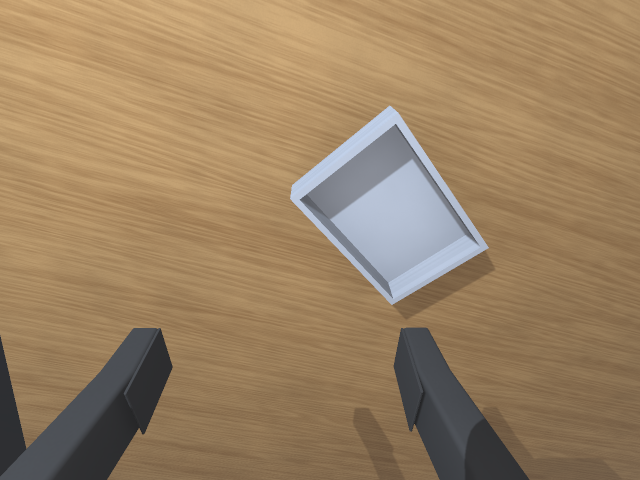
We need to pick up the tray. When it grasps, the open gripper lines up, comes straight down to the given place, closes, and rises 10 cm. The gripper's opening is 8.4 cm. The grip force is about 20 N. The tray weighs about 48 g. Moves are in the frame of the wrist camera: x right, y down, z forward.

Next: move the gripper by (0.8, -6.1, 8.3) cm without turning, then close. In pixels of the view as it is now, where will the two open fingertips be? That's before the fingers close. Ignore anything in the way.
(242, 204) and (379, 205)

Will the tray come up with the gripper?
Yes.
